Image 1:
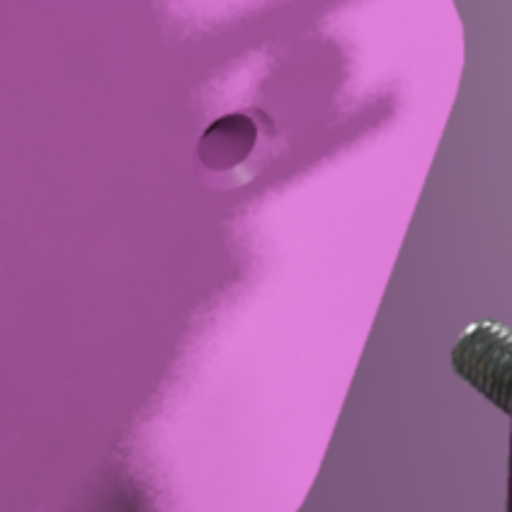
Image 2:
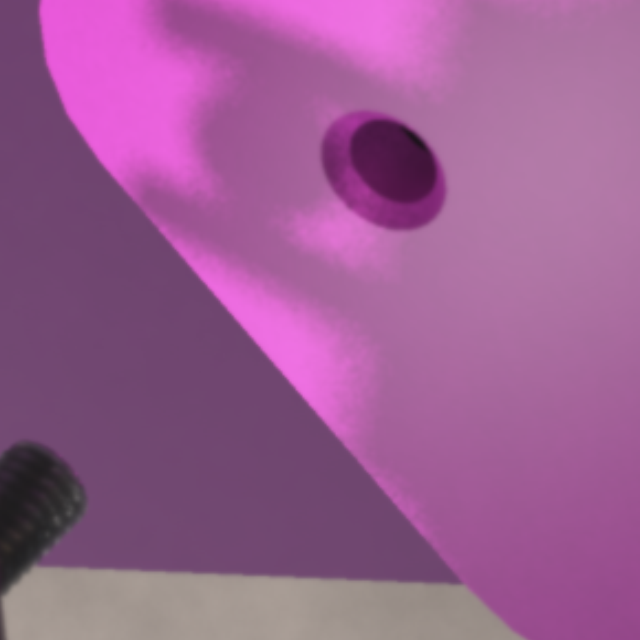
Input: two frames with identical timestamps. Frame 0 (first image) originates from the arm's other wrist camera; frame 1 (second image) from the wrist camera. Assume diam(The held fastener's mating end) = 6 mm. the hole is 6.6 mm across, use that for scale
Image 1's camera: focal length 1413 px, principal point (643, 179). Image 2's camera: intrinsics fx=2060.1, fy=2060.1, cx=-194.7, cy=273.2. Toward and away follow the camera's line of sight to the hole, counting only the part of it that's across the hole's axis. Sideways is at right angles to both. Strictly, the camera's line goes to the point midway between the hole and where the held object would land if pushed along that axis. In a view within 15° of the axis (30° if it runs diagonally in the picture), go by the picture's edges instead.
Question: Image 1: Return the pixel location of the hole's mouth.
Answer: (235, 148)
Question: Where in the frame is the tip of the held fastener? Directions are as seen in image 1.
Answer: (475, 345)
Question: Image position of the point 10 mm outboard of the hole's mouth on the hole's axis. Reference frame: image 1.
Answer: (291, 197)
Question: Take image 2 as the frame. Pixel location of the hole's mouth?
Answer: (382, 171)
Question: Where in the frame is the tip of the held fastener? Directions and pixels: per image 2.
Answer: (49, 478)
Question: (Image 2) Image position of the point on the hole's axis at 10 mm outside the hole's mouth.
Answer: (304, 247)
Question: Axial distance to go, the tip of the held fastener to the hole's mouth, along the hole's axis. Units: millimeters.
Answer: 37 mm
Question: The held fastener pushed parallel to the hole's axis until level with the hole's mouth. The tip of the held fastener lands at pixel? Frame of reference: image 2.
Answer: (371, 165)
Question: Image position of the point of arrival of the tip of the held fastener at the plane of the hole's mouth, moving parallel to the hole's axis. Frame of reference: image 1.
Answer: (243, 145)
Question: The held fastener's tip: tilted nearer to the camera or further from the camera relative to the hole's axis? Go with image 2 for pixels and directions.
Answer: Nearer
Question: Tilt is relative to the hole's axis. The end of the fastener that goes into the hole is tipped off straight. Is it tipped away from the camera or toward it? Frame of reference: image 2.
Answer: toward
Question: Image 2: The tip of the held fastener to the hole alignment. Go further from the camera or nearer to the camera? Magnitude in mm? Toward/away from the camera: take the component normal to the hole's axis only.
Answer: 0 mm
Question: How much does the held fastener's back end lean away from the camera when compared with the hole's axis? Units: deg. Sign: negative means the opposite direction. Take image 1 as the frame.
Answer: -2
